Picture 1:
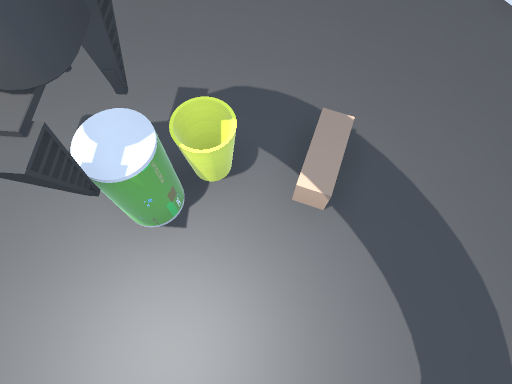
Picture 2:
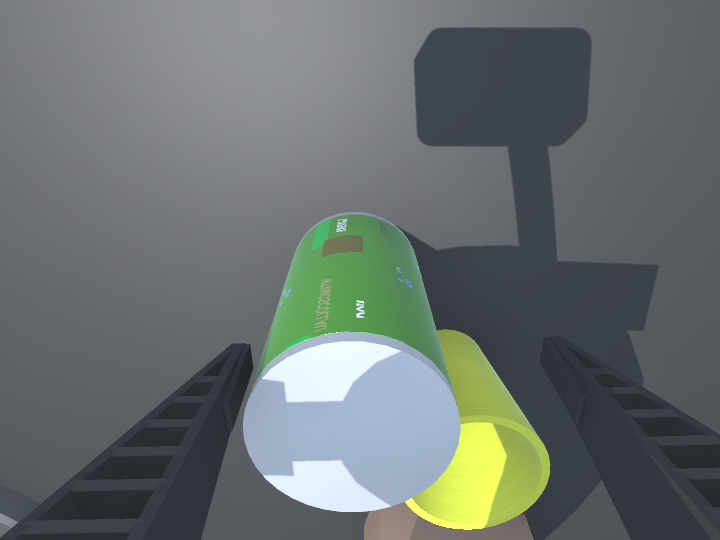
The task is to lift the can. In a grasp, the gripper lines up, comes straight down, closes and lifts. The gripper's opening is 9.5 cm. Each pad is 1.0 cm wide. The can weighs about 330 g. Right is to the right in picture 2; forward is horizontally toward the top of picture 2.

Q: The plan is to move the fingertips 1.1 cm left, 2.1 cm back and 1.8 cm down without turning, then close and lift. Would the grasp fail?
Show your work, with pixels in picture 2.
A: Open fingertips: (237, 376) and (488, 371)
Their height above the table: 8.4 cm
Way in: clear.
The fingers overlap it by 3.8 cm from their tips.
Width at the pads: 6.5 cm
Once gripped, the pads press on it head-on.
Weight: about 330 g
Center of mass: (353, 330), 0.6 cm horizontally from the middle of where it's gripped
The pads can hold that.
Answer: No.

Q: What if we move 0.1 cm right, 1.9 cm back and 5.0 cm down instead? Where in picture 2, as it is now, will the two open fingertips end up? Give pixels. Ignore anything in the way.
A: (281, 327) and (499, 322)

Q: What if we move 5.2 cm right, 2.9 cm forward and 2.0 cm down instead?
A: (406, 250) and (684, 244)

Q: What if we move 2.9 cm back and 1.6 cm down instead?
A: (266, 396) and (515, 391)
